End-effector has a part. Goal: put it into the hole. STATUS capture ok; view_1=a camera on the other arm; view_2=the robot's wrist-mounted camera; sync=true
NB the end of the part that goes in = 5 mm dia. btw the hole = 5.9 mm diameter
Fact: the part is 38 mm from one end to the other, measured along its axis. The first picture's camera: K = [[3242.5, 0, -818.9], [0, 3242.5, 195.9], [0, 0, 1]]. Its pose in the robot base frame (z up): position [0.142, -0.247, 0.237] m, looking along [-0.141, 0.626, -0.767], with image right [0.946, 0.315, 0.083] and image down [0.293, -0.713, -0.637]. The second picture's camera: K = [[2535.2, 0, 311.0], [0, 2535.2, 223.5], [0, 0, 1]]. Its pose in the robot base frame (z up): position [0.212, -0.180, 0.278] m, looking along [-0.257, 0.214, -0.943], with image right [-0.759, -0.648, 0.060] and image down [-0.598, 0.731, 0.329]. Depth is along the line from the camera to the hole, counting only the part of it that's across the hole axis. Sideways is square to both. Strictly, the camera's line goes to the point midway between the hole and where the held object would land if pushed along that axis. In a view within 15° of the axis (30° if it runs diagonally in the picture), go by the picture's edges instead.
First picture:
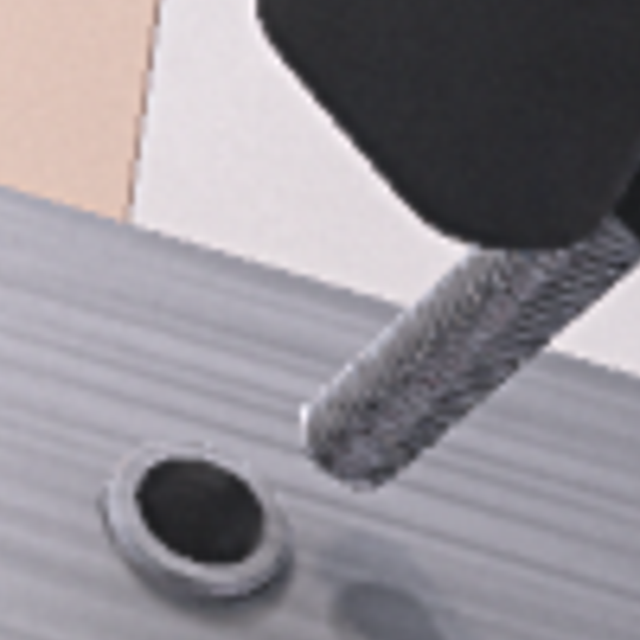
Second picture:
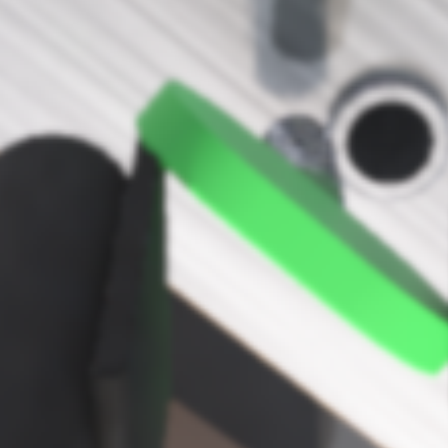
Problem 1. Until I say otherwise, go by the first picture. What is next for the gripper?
Tilt the part's rear end 10° left and 3° to the far side, pivoting on its leading end. Move the part 3.9 mm left and 4.9 mm to the near side. Then guide it straight in.
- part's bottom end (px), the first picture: (348,442)
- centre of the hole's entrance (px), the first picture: (201,510)
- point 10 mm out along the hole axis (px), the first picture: (277,378)
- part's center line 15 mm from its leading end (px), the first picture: (528,278)
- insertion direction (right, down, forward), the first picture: [-0.08, 0.64, 0.77]
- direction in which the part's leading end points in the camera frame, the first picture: [-0.19, 0.51, 0.84]
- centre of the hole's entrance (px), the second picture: (389,143)
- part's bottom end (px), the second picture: (297,151)
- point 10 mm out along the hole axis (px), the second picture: (404,191)
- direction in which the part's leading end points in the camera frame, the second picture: [-0.02, -0.16, 0.99]
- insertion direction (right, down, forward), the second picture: [-0.06, -0.33, 0.94]
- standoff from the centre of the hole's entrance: 3.3 mm
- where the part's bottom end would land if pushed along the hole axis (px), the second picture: (294,135)
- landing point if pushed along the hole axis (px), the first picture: (322,484)

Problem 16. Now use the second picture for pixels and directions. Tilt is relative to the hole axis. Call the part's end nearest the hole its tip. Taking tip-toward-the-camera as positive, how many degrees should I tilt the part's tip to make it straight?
10 degrees
